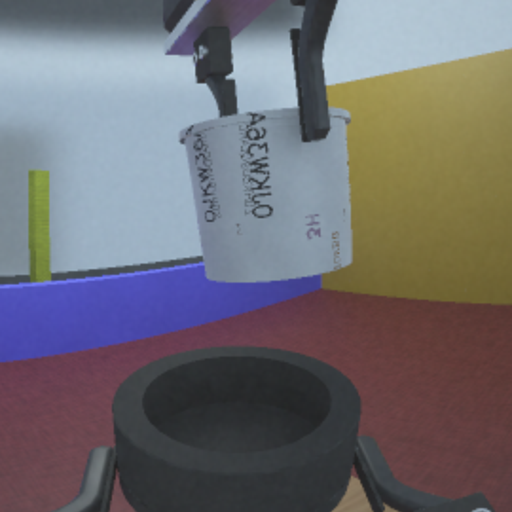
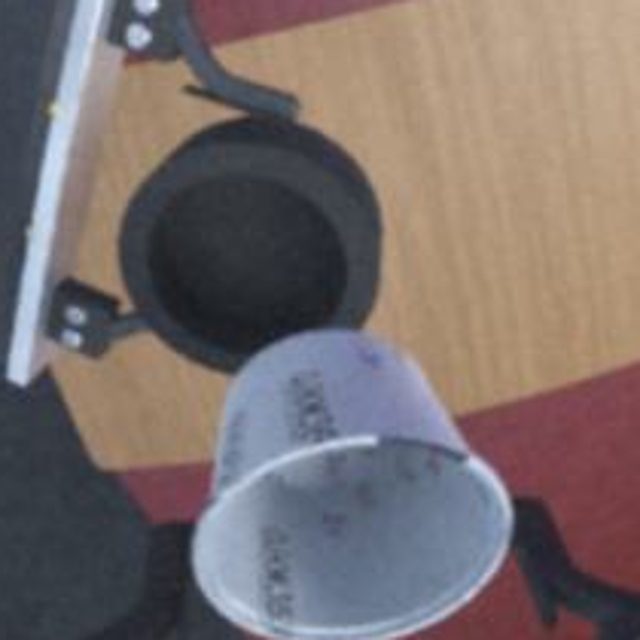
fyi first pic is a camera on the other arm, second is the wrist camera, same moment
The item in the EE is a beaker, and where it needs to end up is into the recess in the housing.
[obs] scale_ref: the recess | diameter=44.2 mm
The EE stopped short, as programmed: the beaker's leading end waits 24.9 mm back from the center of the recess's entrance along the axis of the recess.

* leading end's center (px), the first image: [279, 269]
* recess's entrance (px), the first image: [237, 397]
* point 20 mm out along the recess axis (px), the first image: [238, 324]
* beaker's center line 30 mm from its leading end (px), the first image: [268, 161]
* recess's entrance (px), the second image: [244, 269]
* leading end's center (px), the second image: [327, 415]
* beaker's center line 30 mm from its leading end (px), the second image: [347, 515]
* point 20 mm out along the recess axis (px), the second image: [224, 312]
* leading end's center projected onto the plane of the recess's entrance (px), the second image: [338, 351]
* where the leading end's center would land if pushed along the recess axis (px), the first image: [276, 349]
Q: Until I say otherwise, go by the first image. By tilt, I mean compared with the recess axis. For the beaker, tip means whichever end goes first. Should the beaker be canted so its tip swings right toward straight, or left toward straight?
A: Left
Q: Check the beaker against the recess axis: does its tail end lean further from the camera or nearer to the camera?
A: further
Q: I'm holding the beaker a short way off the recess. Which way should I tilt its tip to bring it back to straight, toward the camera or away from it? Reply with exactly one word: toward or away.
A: away
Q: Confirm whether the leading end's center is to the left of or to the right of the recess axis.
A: right
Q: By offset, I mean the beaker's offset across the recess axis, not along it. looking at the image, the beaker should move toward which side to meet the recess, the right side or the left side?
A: the left side
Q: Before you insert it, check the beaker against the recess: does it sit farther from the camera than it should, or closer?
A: Farther
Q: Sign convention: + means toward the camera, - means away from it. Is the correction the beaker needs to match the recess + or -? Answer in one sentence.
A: The correction is +.
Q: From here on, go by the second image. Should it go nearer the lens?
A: Yes
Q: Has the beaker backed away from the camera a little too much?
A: Yes
